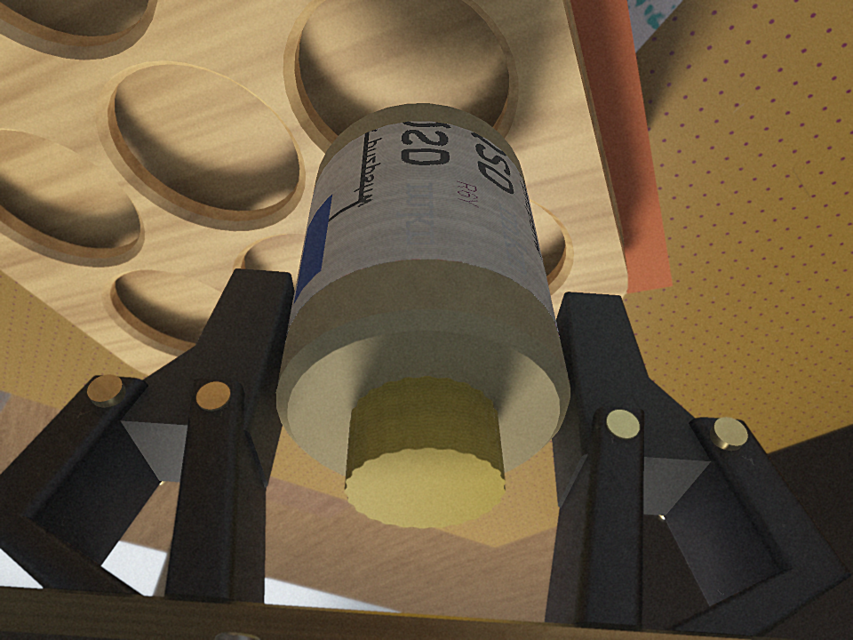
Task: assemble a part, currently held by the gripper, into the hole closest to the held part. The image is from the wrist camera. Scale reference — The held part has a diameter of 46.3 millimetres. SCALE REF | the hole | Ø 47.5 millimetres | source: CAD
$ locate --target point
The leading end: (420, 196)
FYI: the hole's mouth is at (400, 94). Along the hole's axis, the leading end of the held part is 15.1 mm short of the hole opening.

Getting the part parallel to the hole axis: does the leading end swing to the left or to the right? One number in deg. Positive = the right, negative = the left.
6
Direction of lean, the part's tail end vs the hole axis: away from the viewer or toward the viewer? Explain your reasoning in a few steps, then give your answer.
If it were straight, the part would be seen about 42° from end-on
It's seen about 35° from end-on
Its tail end leans 42 - 35 = 7° toward the viewer, so its leading end points away from the viewer
So: Toward
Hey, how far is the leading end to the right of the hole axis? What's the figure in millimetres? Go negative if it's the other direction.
8.6
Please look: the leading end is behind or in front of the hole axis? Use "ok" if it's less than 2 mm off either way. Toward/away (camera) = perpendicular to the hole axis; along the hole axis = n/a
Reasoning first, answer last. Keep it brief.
Leading end at (420, 196), hole at (400, 94)
Gap along the axis ≈ 15.1 mm
Pushed straight in, it lands at (427, 153)
Its miss has a component of 52.0 px away from the viewer
Scale that way ≈ 3.69 px/mm
Offset = 52.0 / 3.69 = 14.1 mm
So: Behind
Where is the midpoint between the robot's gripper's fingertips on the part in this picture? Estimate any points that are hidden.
(425, 317)
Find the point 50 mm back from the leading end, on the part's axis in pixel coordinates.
(423, 369)
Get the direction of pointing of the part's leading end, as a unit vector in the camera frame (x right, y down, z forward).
[-0.02, -0.72, 0.69]
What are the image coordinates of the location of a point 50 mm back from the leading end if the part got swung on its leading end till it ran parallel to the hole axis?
(389, 388)
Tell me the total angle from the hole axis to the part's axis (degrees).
10 deg
